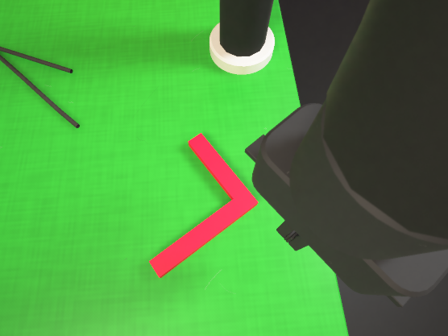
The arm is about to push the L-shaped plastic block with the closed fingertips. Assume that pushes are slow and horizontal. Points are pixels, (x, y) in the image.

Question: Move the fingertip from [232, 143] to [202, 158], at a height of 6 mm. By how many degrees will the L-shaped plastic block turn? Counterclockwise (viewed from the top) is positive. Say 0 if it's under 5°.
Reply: 13
